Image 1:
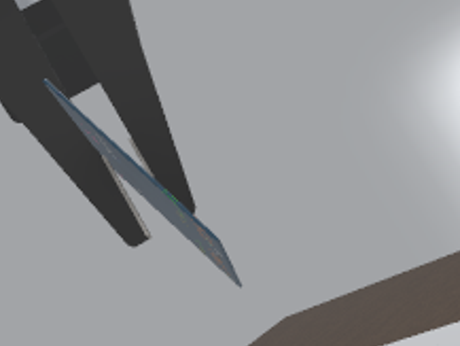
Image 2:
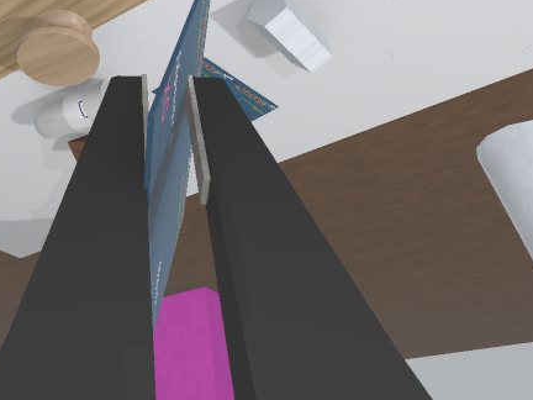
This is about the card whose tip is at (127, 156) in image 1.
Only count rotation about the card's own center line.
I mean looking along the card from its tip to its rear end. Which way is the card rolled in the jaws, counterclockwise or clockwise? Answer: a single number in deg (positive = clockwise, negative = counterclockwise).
-17
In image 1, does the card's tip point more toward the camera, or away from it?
toward
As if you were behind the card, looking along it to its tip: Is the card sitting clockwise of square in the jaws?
yes
